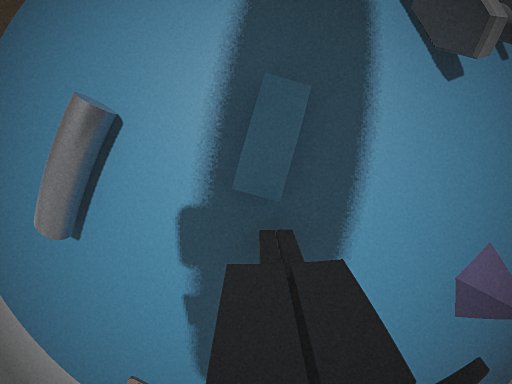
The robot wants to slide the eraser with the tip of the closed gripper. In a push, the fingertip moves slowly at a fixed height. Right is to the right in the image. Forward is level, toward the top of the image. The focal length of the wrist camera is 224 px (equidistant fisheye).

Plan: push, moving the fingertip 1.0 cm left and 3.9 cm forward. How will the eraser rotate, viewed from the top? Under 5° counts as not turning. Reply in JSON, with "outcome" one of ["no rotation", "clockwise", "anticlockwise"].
{"outcome": "clockwise"}
